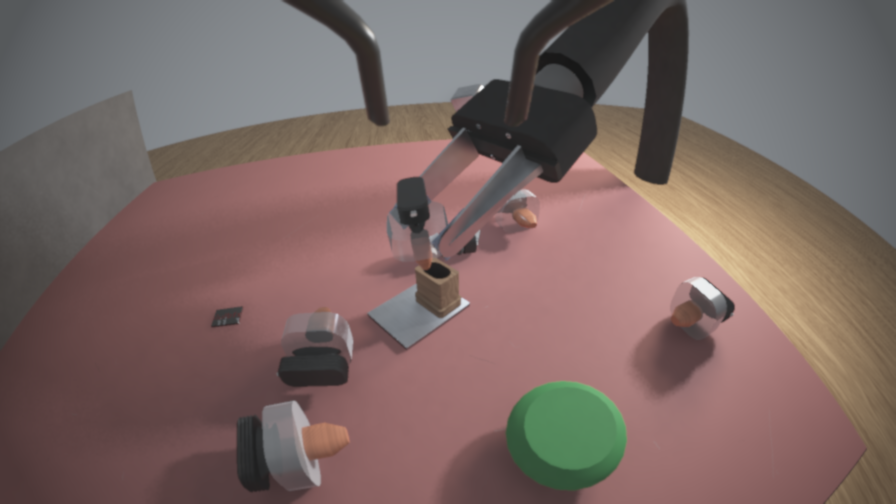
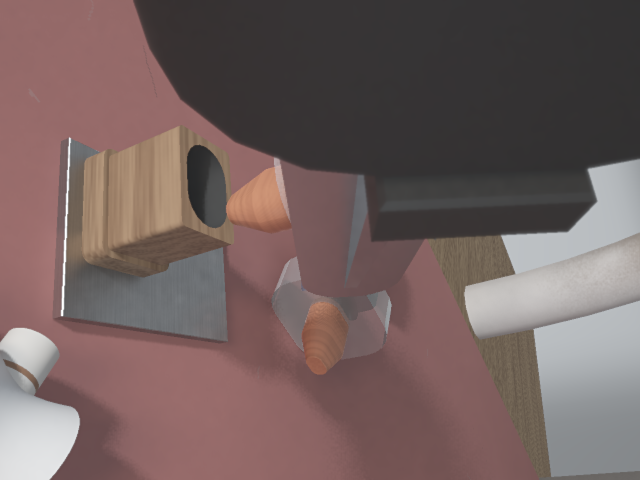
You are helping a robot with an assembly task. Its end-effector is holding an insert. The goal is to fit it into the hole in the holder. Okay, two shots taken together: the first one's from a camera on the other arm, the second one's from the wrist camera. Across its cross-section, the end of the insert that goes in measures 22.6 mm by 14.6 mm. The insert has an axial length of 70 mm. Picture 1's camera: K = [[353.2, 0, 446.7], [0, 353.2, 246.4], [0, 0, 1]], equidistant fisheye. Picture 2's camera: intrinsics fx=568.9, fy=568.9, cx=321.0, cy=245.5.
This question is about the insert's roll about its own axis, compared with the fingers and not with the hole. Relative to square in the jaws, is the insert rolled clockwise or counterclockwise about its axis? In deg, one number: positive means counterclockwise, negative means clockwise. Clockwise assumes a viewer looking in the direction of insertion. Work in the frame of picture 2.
-31

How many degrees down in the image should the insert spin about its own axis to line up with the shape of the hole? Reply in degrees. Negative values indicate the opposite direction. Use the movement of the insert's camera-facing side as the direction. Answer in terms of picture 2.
37

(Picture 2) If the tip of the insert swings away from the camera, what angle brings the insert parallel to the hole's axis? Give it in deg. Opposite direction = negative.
5

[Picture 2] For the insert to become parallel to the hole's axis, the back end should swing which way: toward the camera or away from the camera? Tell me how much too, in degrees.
Toward, 5°

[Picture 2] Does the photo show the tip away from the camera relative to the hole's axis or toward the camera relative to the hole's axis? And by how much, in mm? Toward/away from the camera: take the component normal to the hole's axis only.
Away, 2.1 mm

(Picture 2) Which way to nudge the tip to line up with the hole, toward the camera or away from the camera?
Toward

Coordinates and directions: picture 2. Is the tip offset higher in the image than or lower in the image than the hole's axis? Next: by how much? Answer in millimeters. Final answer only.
Lower, 9.0 mm

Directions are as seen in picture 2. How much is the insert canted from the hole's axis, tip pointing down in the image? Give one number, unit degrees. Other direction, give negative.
-4

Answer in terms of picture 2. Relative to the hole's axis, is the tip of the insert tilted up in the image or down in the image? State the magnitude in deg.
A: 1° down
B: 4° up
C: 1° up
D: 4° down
B

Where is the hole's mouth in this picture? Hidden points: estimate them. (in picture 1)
x=436, y=270

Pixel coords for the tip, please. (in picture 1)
x=425, y=265

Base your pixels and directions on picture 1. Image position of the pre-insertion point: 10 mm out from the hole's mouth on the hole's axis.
x=436, y=260

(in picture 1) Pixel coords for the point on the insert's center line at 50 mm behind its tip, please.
x=415, y=214

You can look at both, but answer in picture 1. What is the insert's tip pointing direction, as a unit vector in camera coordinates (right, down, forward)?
[0.11, 0.79, 0.60]

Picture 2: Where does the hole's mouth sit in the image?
x=207, y=186

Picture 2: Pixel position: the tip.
x=234, y=209

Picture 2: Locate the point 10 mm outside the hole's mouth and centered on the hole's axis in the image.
x=235, y=176

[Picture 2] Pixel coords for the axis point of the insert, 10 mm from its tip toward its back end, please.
x=264, y=202

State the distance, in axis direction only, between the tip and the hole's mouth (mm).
4.5 mm

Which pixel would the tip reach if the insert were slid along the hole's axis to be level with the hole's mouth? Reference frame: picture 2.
x=222, y=213

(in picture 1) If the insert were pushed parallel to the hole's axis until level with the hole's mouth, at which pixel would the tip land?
x=425, y=270
